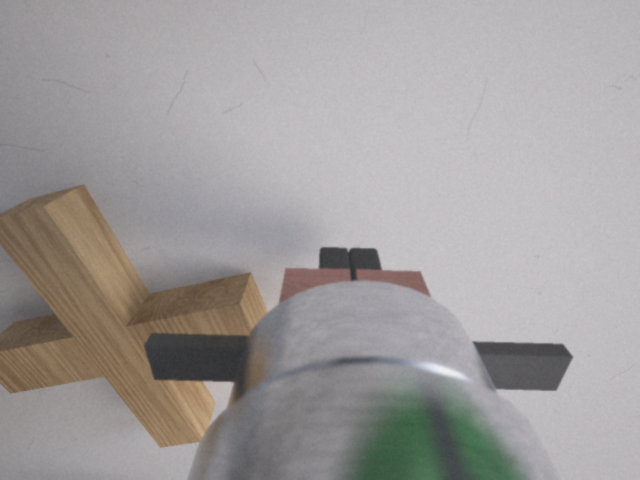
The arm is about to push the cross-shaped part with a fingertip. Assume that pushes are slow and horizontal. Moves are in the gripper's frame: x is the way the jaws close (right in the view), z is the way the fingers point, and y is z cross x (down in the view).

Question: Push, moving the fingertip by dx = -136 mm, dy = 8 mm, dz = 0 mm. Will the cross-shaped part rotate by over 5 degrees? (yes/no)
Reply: yes

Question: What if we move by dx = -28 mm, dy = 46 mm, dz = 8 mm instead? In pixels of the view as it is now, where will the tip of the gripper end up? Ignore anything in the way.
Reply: (285, 338)

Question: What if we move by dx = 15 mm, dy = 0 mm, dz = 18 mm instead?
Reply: (377, 249)

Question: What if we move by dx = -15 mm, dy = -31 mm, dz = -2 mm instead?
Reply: (310, 201)
